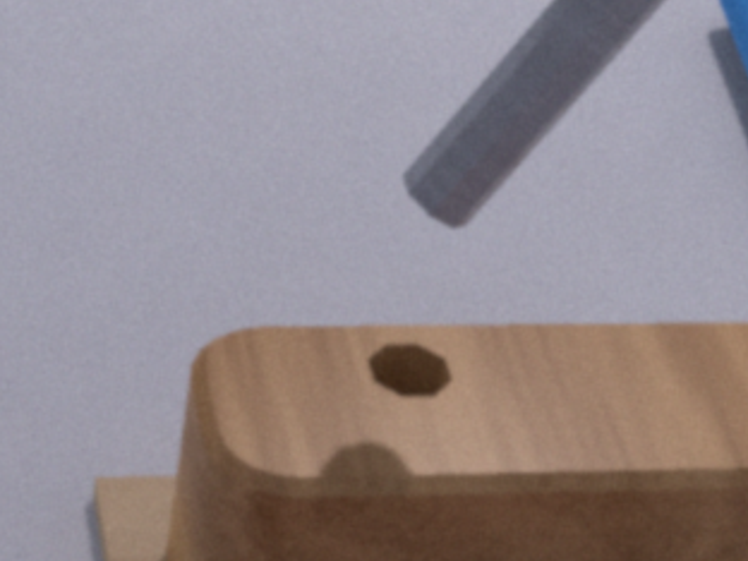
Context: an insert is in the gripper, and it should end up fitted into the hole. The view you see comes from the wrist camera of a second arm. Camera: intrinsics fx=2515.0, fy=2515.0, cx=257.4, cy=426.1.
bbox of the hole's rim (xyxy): [368, 344, 451, 396]
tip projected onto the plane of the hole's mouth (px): [401, 362]
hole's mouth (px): [409, 370]
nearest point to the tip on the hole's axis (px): [443, 208]
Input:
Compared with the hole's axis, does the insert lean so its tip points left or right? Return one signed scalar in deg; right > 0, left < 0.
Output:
-28
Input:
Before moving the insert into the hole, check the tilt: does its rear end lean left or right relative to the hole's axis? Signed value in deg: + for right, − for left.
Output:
28
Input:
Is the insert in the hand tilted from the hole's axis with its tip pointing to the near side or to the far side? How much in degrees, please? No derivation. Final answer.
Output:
near side, 11°
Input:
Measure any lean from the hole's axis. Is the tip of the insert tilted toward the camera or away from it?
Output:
toward
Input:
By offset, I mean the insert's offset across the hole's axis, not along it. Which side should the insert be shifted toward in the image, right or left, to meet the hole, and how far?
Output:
Right, 1.1 mm
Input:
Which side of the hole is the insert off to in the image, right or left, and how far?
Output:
Left, 1.1 mm
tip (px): [434, 200]
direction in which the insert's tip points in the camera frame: [-0.59, 0.67, 0.46]
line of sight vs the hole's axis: 51°
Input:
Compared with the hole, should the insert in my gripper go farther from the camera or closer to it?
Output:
It should go closer to the camera.
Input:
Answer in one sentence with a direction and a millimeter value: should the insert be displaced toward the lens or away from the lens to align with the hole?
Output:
It should be displaced 1.0 mm toward the lens.
